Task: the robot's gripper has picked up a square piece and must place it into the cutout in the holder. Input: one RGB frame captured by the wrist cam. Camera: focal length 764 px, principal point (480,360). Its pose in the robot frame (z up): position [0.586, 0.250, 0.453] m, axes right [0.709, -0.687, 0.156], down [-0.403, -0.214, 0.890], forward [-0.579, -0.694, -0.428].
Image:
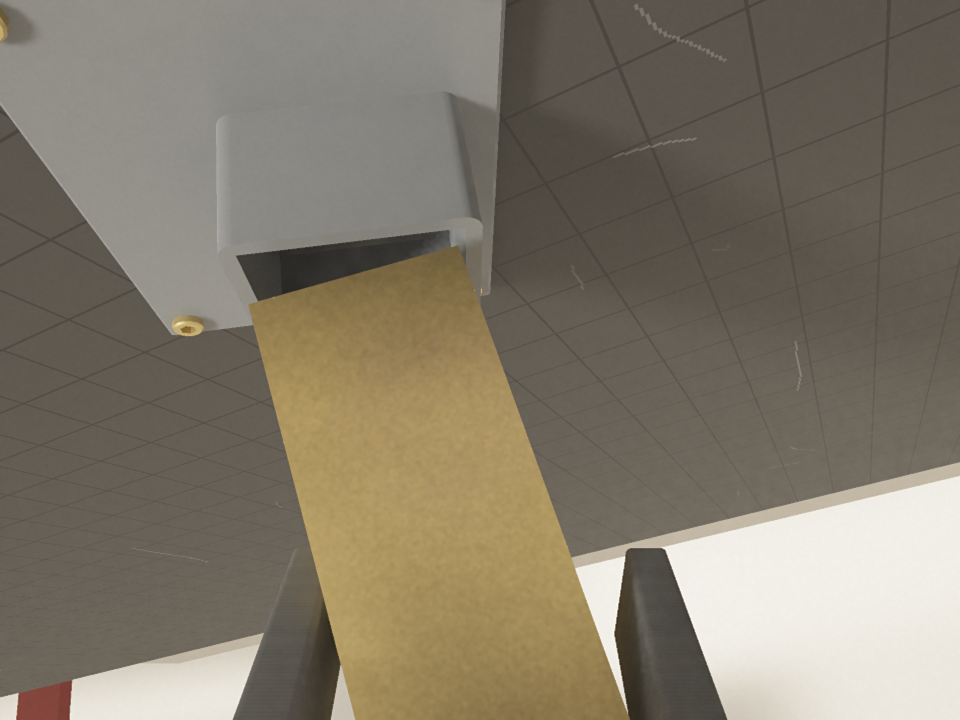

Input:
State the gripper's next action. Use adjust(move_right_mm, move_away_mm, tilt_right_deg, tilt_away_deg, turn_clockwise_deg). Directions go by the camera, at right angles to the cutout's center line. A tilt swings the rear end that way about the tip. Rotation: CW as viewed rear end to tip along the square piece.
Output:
adjust(0.2, 2.5, -10, -6, 0)
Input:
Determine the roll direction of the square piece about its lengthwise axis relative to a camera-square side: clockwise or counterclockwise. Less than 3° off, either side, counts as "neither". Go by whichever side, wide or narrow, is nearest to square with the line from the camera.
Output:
neither
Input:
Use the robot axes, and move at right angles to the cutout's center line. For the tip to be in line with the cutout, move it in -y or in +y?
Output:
-y
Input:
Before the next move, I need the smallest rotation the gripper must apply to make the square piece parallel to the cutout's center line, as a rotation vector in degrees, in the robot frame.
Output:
[-12, -2, 0]
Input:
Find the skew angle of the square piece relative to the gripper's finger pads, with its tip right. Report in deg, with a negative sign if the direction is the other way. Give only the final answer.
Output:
-19
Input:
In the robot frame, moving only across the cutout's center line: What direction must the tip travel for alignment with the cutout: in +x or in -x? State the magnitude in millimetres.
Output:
-x, 1.8 mm
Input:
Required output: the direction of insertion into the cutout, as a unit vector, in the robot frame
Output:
[0.00, 0.00, -1.00]
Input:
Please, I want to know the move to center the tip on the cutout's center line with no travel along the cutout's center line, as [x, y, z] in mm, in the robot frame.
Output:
[-1.8, -1.8, 0.0]
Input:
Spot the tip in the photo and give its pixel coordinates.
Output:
(366,315)
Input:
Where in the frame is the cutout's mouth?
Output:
(365,299)
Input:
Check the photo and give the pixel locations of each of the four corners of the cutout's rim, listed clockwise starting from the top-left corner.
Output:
(235,255), (465,227), (465,333), (285,357)
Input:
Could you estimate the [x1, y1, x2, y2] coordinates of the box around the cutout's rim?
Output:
[235, 227, 465, 357]
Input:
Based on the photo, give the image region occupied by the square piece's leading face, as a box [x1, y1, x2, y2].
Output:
[248, 245, 458, 373]
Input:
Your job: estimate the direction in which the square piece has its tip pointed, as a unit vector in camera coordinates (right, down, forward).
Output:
[-0.32, -0.90, 0.30]
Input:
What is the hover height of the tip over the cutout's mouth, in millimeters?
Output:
4.4 mm
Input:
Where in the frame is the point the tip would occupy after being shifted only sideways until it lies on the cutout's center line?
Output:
(368,323)
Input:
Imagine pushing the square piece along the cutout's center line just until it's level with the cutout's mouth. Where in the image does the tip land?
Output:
(363,291)
